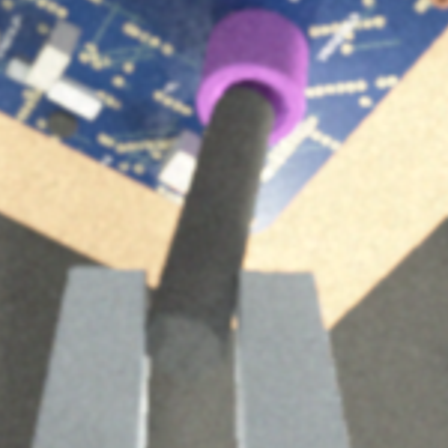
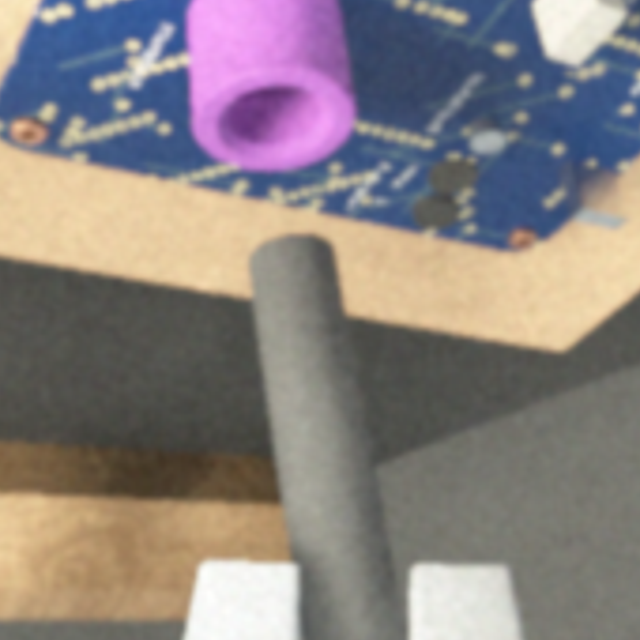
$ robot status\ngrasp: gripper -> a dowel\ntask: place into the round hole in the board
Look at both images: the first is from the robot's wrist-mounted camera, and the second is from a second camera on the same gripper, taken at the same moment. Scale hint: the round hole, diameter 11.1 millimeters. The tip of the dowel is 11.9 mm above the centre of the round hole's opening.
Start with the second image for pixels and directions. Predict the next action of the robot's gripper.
Swing the dowel's back end 2.8° to the left and 6.8° toward the viewer, pivoting on its tip. Move the dowel 9 mm toward the viewer. Then push it straight in.
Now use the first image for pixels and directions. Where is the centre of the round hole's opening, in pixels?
(249, 107)
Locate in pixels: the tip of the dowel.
(243, 113)
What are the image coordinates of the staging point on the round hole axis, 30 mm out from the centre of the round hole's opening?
(231, 240)
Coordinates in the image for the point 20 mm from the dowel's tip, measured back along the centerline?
(222, 193)
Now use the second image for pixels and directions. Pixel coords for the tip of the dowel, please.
(290, 251)
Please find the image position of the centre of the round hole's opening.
(275, 123)
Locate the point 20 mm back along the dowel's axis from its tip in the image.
(318, 420)
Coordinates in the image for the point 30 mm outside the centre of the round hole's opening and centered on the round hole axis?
(301, 357)
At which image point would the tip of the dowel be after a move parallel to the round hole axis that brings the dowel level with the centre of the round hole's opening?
(281, 168)
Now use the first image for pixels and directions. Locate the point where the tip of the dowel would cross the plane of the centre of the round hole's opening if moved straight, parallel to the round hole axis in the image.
(249, 67)
